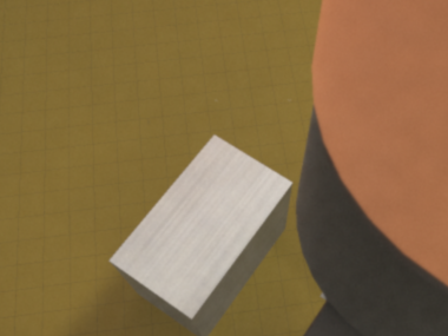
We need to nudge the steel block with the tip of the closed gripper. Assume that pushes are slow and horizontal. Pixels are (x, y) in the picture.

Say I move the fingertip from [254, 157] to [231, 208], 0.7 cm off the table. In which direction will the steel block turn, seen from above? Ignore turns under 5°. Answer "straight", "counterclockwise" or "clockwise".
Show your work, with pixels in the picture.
In the picture, it goes mostly down.
The center of mass is at [209, 242]. Projected to the push's height, it's at [212, 255].
The push's line passes through the center of mass.
Pushing down, through the center of mass, slides it with almost no turn.
Answer: straight
